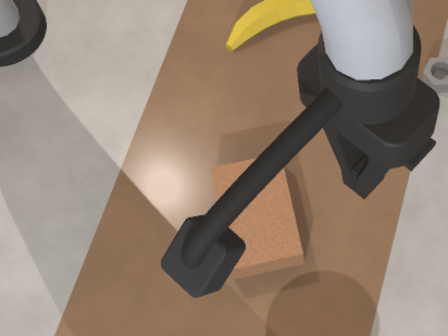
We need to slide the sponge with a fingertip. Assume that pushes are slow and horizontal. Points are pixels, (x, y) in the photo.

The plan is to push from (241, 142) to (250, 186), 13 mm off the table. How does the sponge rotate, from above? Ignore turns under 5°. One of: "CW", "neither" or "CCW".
neither
